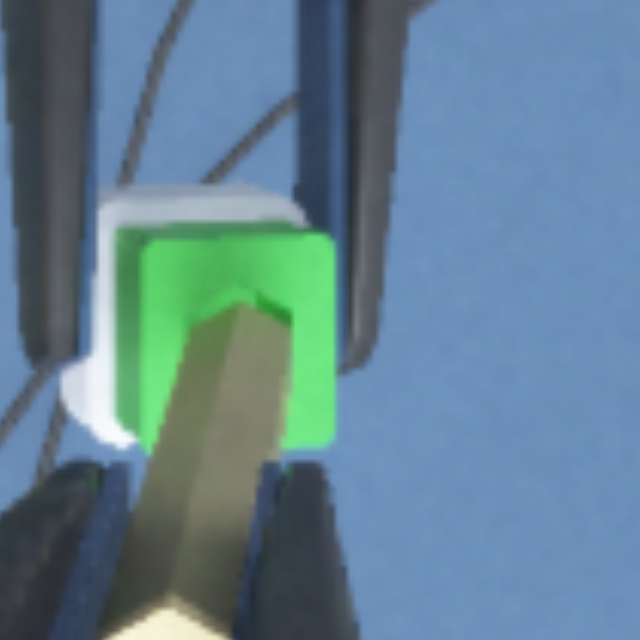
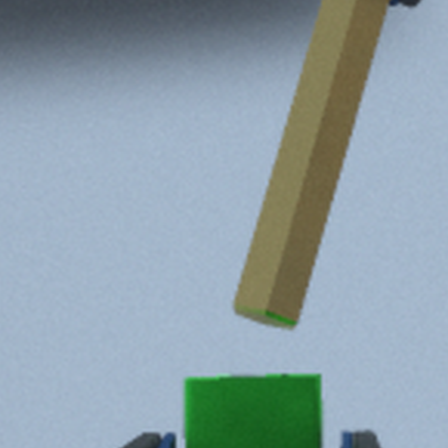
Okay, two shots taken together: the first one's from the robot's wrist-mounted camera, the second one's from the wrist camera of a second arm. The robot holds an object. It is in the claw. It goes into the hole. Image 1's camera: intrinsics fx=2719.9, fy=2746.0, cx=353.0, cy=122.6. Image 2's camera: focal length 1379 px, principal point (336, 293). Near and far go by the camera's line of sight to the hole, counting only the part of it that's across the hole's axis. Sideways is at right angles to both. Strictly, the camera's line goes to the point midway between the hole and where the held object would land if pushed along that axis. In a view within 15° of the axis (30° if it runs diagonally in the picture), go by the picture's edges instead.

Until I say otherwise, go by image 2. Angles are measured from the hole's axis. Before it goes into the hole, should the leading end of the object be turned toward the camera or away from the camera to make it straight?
away

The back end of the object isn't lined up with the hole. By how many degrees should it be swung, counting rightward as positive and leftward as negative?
-18°

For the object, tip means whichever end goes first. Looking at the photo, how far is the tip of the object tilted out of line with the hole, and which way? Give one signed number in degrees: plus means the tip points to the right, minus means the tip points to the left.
-18°

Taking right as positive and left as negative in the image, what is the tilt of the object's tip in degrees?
-18°

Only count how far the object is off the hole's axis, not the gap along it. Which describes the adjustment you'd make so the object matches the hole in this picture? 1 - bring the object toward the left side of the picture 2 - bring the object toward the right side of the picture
1

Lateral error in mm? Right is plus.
1.3 mm

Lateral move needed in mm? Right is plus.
-1.3 mm
